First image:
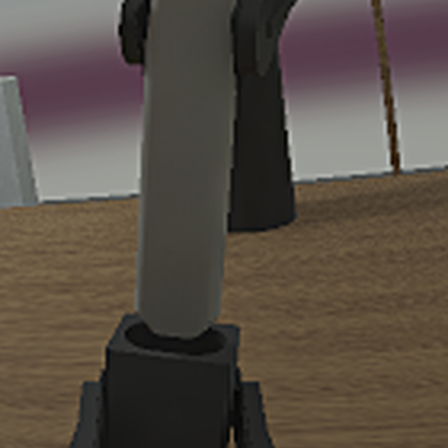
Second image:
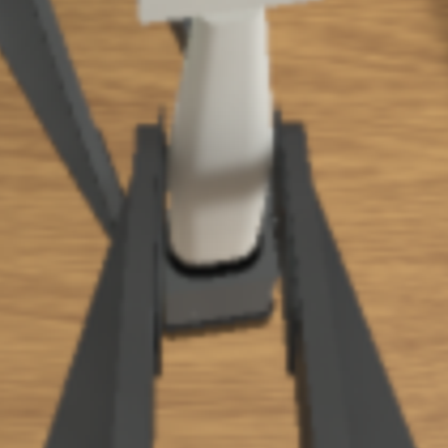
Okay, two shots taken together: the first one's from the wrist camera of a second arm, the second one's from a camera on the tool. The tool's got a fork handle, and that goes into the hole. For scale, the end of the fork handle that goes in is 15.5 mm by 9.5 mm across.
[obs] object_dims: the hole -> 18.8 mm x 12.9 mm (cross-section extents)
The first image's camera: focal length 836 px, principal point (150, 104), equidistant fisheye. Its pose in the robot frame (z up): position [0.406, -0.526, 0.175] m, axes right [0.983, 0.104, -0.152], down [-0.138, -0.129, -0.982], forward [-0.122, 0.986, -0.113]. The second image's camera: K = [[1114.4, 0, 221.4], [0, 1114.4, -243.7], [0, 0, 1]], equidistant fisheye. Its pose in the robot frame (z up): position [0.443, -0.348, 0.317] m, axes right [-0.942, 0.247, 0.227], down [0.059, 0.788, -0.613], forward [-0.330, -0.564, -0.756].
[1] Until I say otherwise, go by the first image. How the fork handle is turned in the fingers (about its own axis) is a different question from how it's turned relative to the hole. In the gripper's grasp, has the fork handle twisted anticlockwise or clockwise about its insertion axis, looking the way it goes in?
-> Anticlockwise

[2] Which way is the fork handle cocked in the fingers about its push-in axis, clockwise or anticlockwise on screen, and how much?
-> anticlockwise, 8°

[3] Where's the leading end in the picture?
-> (176, 330)

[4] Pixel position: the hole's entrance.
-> (175, 337)

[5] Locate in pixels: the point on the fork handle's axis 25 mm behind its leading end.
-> (183, 199)

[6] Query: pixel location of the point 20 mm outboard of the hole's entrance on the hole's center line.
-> (181, 234)

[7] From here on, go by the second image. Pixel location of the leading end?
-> (213, 241)

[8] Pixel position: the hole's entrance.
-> (213, 244)

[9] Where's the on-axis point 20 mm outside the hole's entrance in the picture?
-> (215, 217)

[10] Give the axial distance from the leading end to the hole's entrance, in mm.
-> 1.6

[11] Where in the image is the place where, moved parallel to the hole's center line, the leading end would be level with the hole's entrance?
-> (213, 243)

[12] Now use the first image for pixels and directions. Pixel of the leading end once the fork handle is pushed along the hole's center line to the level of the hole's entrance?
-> (175, 338)
